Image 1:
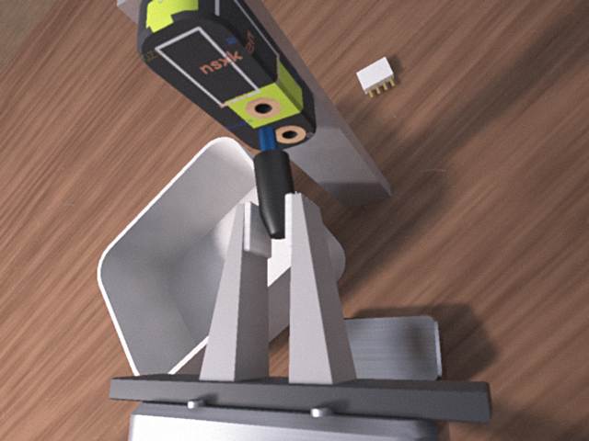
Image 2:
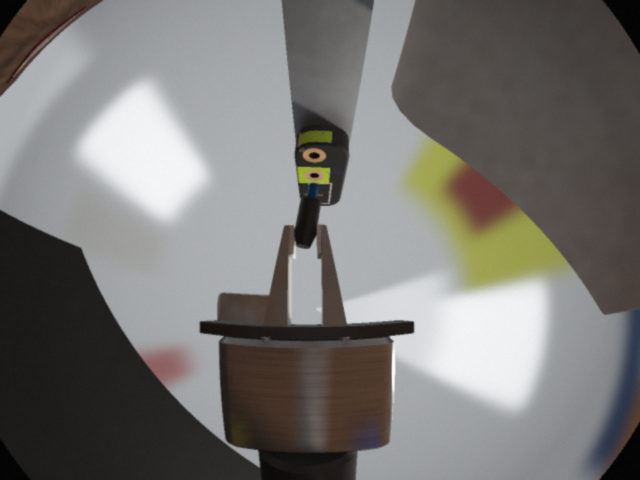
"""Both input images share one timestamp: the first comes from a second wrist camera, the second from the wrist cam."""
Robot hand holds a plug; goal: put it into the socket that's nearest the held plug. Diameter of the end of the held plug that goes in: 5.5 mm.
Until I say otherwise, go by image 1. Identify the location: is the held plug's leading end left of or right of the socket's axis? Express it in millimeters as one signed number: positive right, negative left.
1
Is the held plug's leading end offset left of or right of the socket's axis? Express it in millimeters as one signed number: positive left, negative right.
-1
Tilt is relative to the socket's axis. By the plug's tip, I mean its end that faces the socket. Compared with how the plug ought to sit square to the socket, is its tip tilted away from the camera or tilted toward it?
Away from the camera
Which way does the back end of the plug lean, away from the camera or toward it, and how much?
Toward the camera, 2.7 degrees.
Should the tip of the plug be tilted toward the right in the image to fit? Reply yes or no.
yes
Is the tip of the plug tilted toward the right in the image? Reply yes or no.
no
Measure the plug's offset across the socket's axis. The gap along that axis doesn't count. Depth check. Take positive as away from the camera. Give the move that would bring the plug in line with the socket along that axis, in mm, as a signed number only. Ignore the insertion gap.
-2
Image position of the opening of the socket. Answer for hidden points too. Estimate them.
(263, 108)
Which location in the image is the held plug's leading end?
(266, 129)
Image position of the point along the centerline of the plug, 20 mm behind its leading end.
(275, 184)
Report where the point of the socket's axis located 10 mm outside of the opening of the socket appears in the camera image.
(264, 135)
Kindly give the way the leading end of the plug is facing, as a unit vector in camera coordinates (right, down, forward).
[-0.15, -0.92, 0.37]
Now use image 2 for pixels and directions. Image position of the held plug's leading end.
(313, 184)
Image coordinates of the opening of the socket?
(314, 175)
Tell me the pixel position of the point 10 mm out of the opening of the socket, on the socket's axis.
(313, 190)
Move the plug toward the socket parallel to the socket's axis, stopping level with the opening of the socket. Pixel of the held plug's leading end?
(314, 173)
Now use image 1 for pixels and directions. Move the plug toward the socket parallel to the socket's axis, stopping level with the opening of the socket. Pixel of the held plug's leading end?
(266, 111)
